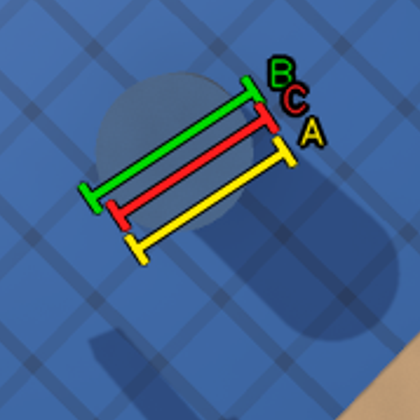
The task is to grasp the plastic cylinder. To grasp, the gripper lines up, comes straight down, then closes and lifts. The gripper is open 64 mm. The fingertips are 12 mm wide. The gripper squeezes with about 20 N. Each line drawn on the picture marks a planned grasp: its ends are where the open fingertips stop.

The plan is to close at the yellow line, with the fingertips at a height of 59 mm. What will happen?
It slips out as the fingers close.
